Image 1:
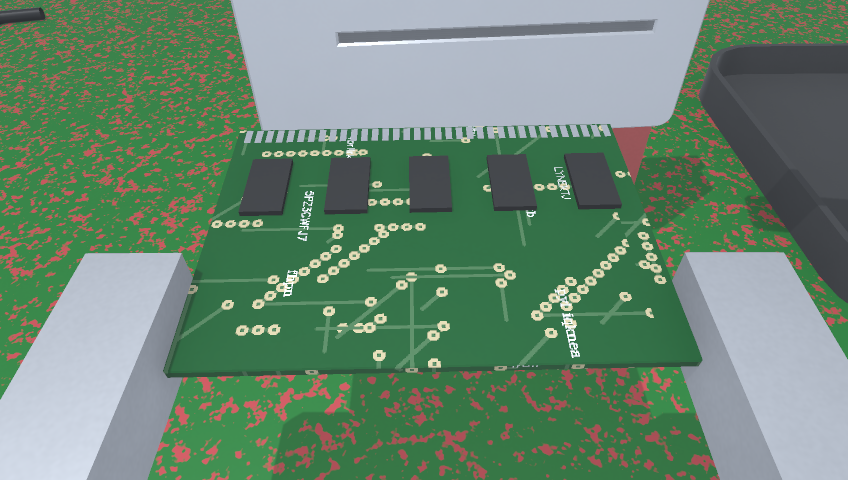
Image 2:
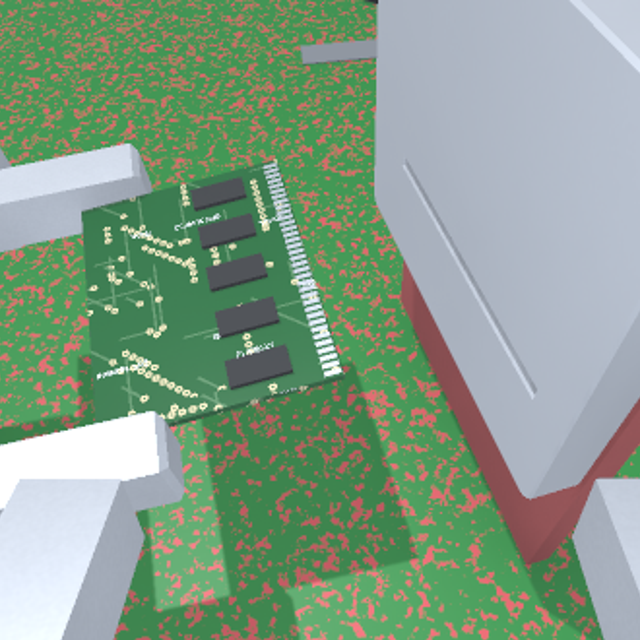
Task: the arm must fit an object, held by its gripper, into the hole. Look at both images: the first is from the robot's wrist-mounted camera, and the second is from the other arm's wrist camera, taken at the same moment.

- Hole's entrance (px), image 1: (498, 32)
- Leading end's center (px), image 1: (425, 130)
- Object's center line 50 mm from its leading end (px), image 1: (433, 356)
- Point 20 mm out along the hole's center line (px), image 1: (514, 73)
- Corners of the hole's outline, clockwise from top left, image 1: (341, 34), (652, 21), (649, 31), (342, 44)
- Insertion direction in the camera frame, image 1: [-0.07, -0.68, 0.73]
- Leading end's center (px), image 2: (307, 256)
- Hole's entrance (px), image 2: (460, 261)
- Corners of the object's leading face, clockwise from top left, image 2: (277, 162), (343, 368), (343, 373), (279, 168)
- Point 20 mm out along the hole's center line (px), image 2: (372, 283)
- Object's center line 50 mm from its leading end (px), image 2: (97, 313)
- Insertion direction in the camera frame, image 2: [0.95, -0.27, 0.12]
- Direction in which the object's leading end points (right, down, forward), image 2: [0.96, -0.27, 0.02]
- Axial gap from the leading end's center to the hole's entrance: 29.6 mm
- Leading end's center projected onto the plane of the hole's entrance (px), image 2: (426, 228)
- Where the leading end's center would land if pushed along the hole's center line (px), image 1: (416, 61)

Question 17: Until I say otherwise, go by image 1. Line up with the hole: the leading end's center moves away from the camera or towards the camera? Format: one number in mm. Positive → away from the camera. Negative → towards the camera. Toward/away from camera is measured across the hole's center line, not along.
-0.9

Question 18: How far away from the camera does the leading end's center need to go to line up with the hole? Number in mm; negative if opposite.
-0.9

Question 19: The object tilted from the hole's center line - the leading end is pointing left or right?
Right

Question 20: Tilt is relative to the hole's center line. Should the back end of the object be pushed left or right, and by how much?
Right, 4°

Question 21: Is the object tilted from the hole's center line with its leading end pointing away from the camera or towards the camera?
Towards

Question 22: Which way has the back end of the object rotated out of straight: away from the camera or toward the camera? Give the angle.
Away from the camera, 4°

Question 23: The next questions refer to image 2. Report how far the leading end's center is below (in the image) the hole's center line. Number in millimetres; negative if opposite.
-8.7

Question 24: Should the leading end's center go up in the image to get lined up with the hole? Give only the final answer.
No

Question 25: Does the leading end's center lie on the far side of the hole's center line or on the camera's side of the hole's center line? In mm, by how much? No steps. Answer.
Far side, 17.5 mm

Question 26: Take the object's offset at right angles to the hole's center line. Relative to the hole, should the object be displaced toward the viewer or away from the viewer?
Toward the viewer
